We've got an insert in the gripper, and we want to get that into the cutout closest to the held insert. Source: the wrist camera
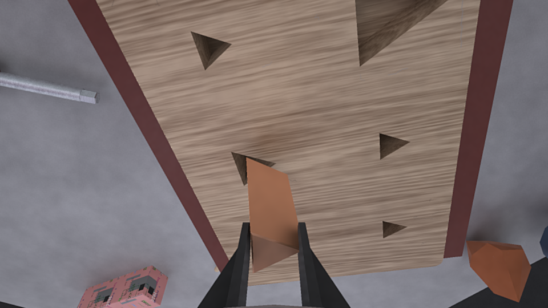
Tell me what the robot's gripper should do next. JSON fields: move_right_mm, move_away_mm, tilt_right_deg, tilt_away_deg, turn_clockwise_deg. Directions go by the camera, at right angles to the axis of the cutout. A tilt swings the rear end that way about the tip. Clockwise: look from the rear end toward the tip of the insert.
{"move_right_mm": -4.7, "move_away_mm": 2.0, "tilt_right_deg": -6, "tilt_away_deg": 6, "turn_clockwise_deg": -13}
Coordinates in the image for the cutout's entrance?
(250, 167)
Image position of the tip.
(260, 175)
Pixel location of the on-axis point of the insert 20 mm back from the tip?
(264, 207)
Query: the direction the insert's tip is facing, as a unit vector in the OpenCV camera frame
[-0.10, -0.54, 0.83]
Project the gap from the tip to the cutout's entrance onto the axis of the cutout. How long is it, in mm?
6.9 mm
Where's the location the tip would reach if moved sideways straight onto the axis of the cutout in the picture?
(249, 177)
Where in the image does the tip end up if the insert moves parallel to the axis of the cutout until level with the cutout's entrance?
(261, 165)
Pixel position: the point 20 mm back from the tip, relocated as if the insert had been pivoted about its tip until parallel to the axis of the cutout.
(258, 210)
